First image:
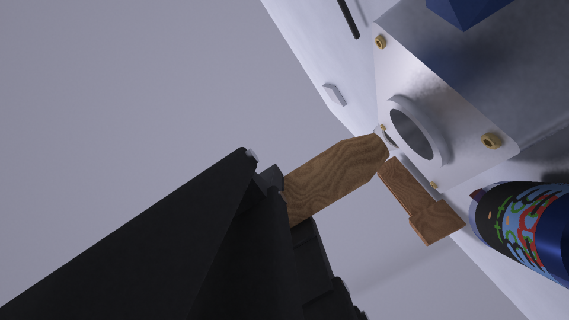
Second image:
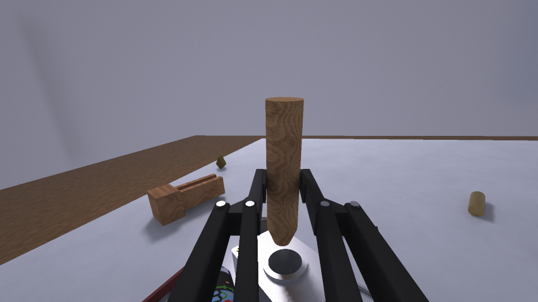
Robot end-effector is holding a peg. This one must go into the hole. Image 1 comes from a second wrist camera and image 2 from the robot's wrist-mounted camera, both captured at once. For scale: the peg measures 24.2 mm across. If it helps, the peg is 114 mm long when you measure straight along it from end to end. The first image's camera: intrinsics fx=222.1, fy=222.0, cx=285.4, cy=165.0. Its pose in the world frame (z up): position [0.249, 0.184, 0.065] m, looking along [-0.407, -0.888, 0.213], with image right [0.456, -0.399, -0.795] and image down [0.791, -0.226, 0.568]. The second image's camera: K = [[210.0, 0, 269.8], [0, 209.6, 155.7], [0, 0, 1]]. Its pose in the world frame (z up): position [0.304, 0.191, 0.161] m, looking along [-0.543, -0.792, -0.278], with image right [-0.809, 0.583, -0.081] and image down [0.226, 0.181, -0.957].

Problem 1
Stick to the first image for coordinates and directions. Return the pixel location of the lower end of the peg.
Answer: (380, 144)
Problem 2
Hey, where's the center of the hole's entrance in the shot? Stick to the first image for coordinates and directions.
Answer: (410, 134)
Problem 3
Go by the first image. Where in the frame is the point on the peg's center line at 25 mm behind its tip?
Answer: (336, 172)
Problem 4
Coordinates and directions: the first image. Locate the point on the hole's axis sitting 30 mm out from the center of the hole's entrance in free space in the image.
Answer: (349, 173)
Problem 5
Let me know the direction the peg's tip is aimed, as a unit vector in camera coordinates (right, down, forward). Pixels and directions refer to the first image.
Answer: [0.84, -0.53, -0.11]
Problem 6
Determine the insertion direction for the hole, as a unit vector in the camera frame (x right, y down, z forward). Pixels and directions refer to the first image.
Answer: [0.80, -0.57, -0.21]
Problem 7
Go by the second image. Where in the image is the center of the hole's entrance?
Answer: (284, 260)
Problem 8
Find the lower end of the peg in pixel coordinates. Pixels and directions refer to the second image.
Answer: (282, 240)
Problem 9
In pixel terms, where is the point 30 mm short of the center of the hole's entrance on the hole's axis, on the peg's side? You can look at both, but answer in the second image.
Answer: (282, 228)
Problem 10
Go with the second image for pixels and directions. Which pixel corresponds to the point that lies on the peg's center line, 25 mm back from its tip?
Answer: (282, 215)
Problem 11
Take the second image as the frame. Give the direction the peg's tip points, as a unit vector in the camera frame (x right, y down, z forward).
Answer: [0.01, 0.93, 0.37]
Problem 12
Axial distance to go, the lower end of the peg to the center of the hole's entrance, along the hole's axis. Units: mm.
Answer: 10.1 mm
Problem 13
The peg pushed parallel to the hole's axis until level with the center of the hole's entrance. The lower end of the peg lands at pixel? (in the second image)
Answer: (282, 250)
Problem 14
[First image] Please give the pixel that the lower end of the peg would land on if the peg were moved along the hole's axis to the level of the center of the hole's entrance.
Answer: (399, 132)
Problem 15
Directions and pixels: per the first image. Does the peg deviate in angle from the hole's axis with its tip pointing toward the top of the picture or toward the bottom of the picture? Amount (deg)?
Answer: 2 degrees down
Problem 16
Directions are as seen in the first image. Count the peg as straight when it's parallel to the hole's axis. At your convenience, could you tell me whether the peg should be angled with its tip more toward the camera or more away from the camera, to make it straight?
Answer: Toward
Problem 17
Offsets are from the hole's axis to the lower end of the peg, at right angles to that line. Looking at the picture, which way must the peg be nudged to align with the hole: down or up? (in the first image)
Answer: Down
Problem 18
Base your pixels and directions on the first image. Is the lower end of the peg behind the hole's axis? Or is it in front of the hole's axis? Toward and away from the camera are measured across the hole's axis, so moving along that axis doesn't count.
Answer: behind
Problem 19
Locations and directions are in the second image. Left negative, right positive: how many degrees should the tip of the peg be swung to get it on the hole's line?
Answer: 4°
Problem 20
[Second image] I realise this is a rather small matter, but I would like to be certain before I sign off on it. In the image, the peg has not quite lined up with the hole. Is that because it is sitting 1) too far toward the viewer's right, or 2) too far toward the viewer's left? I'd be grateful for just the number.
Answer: 2
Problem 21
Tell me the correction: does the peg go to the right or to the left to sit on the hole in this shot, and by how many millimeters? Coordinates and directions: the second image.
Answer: To the right, 1.1 millimeters
